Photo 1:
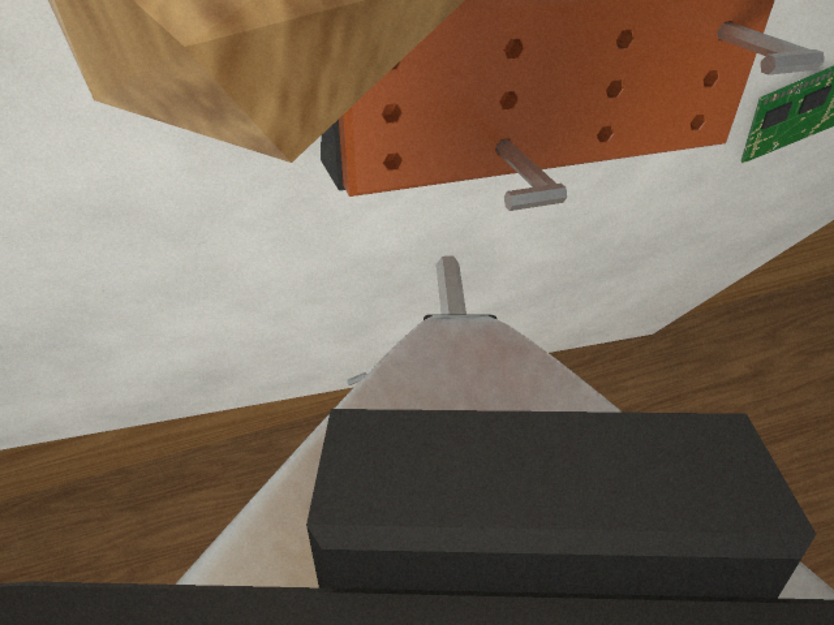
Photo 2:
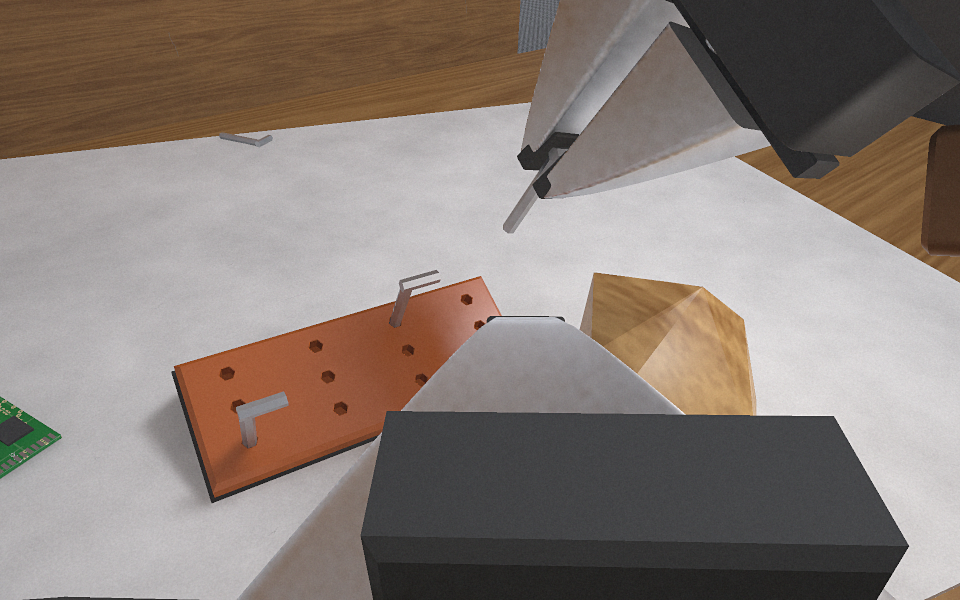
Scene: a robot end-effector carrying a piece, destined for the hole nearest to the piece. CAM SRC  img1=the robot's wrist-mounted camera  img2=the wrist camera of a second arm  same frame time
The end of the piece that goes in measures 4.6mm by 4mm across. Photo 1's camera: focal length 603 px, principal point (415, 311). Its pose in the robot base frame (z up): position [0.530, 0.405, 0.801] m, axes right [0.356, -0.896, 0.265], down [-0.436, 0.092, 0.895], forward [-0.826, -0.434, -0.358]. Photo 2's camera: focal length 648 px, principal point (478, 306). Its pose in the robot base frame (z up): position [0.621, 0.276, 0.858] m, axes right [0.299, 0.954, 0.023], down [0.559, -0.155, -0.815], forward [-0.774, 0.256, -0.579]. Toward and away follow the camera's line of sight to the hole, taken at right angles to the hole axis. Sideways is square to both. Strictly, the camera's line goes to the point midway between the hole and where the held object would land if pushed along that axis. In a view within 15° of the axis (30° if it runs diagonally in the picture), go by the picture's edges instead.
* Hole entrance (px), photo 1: (393, 162)
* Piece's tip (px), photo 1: (447, 263)
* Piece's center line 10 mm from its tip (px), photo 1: (451, 297)
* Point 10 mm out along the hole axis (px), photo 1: (404, 178)
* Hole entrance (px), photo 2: (466, 299)
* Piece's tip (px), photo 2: (507, 229)
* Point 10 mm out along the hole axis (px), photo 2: (472, 287)
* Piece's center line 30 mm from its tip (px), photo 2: (552, 163)
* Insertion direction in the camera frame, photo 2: [-0.26, 0.47, 0.84]
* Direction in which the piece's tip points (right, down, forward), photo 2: [-0.44, 0.61, 0.67]
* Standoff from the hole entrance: 48.0 mm
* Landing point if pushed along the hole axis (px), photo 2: (472, 297)
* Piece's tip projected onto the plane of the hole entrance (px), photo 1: (383, 163)
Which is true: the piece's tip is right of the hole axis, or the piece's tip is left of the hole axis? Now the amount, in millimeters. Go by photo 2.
Right, 1.7 mm
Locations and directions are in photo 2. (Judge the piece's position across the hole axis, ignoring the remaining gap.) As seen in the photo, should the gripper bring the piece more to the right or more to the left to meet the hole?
It should bring it more to the left.
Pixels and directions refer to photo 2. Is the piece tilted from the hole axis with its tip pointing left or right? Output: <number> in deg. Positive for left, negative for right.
+5.6
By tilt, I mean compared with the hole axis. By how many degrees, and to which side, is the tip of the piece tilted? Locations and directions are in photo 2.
5.6° to the left
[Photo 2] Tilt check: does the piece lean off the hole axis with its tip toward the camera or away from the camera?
Toward
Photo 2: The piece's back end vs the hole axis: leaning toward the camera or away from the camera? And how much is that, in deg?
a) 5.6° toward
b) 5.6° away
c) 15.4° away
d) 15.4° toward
c
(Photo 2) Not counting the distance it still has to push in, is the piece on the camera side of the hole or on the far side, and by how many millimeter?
On the far side, 2.1 mm.
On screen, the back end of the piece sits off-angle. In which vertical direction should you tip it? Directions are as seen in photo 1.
Up
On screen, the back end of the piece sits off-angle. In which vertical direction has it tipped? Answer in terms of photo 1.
Down
